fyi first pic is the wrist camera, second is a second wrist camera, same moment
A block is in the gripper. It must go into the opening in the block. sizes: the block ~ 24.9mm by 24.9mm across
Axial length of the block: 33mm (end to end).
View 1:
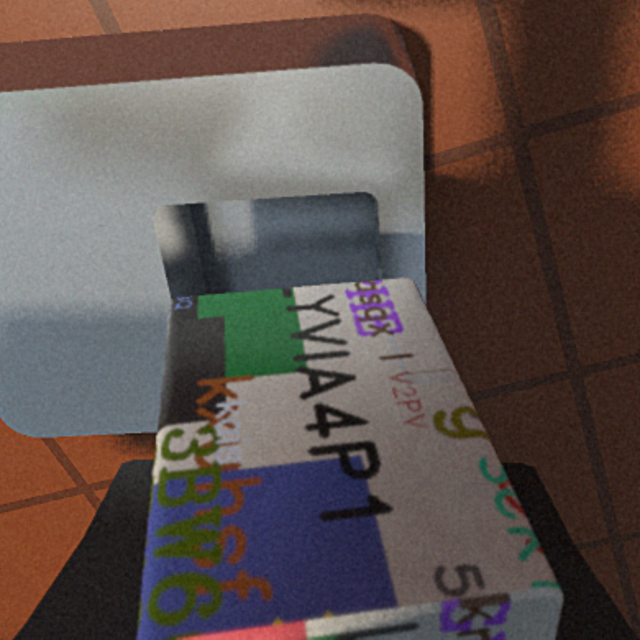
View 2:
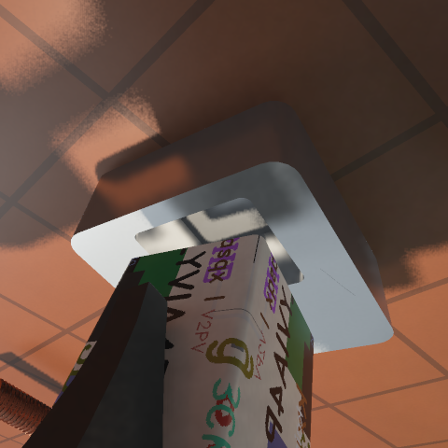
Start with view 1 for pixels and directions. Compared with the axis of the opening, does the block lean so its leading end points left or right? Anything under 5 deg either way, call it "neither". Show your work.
Leading end at (297, 382)
20 mm back along its center line: (324, 553)
If it were straight, that would be at (287, 565)
The difference has a component of 35.6 px right
At about 12.31 px/mm, that's 35.6 / 12.31 = 2.9 mm
Its back end leans asin(2.9 / 20) = 8° that way, so its leading end points left
Answer: Left

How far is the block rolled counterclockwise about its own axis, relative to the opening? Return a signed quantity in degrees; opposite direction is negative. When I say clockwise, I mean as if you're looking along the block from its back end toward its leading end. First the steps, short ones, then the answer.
Across its leading end, its midline runs from (179, 394) to (410, 371)
Matched to the opening, that would run from (181, 402) to (410, 364)
So it's rolled about 5° clockwise
Answer: -5

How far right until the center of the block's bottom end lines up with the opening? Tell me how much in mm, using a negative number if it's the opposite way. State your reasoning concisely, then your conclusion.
Leading end at (297, 382), opening at (275, 290)
Gap along the axis ≈ 12.0 mm
Pushed straight in, it lands at (301, 310)
Its miss has a component of 27.0 px right
Scale that way ≈ 8.22 px/mm
Offset = 27.0 / 8.22 = 3.3 mm
Answer: -3.3

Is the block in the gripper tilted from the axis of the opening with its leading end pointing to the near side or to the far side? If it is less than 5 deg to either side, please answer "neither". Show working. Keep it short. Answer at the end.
If it were straight, the block would be seen about 45° from end-on
It's seen about 42° from end-on
Its back end leans 45 - 42 = 3° to the near side, so its leading end points to the far side
Answer: neither

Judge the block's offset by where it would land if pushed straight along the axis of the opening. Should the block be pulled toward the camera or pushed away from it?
pulled

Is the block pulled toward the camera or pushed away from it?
pushed

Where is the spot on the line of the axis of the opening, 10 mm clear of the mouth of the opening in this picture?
(269, 348)

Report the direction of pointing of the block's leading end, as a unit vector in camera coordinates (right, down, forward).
[-0.13, -0.41, 0.90]

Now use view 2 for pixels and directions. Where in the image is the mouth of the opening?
(219, 258)

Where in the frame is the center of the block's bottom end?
(221, 299)

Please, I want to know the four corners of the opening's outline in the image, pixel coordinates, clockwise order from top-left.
(131, 235), (246, 195), (307, 280), (199, 305)

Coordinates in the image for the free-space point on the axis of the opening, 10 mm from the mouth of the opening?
(214, 301)

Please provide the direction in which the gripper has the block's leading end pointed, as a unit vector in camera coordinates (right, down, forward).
[0.26, -0.53, 0.81]

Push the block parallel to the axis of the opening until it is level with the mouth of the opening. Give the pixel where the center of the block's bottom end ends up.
(227, 245)

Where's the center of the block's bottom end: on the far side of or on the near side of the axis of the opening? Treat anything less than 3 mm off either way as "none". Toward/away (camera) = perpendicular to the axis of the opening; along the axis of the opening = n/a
Near side
